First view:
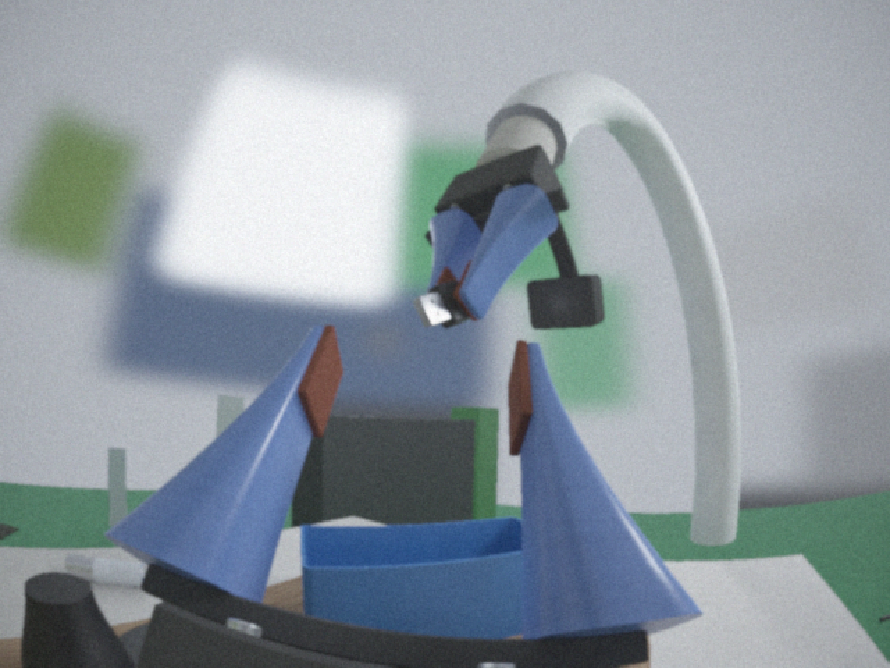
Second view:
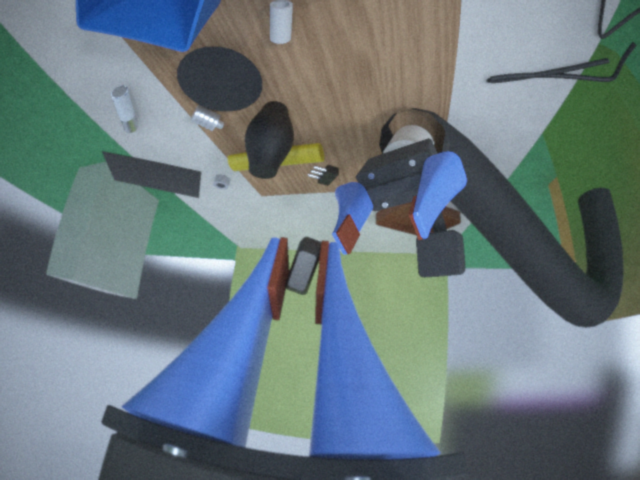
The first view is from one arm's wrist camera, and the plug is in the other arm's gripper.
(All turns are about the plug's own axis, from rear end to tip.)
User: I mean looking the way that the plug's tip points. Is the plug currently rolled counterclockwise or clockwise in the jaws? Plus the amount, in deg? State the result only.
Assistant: clockwise, 16.0°
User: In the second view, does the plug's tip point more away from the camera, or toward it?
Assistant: away
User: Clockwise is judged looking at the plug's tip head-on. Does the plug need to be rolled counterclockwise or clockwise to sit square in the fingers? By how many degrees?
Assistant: clockwise, 16.0°
